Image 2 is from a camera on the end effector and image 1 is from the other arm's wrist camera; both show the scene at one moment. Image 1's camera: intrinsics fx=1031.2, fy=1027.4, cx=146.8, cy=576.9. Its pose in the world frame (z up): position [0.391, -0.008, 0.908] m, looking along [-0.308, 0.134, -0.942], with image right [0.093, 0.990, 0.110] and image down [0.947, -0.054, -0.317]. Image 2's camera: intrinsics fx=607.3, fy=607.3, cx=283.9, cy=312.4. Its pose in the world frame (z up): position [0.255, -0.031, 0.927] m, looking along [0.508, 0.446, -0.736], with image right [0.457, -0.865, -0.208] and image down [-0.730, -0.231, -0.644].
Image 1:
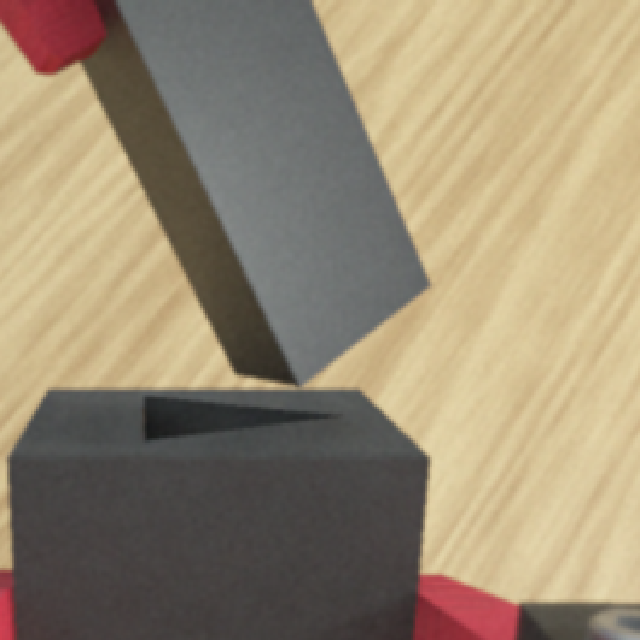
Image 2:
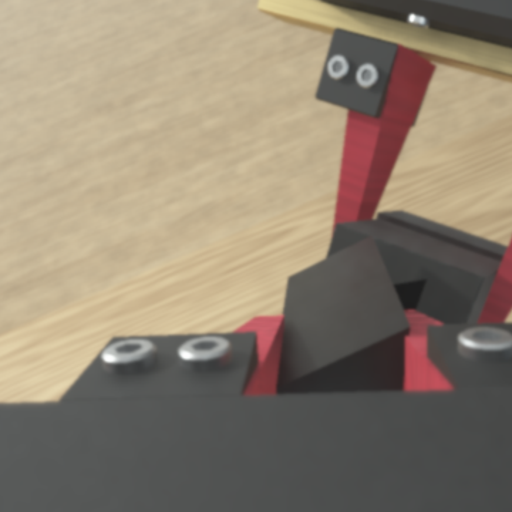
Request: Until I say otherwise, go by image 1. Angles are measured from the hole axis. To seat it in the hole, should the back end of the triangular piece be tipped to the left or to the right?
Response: right

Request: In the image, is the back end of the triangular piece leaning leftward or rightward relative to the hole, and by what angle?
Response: Leftward, 27.4°

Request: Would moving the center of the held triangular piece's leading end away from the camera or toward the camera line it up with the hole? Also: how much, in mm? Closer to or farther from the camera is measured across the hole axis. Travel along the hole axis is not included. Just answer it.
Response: 6 mm away

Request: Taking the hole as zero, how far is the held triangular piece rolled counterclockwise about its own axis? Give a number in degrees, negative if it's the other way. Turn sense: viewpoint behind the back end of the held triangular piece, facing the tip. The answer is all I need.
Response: 12.6

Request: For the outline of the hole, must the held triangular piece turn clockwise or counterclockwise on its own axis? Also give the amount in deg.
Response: 12.6° clockwise
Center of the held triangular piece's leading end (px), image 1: (320, 349)
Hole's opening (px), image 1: (209, 416)
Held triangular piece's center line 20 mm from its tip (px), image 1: (229, 152)
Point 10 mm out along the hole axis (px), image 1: (211, 319)
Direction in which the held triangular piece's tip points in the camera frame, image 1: [0.47, 0.83, 0.30]
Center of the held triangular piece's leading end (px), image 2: (341, 279)
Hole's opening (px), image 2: (383, 315)
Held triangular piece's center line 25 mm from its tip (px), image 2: (346, 314)
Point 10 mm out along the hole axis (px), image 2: (368, 322)
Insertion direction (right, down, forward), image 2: [0.49, -0.17, 0.86]
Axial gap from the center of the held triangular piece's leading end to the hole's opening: 8 mm
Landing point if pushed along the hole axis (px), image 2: (354, 275)
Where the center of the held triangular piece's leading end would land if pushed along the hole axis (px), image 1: (316, 428)
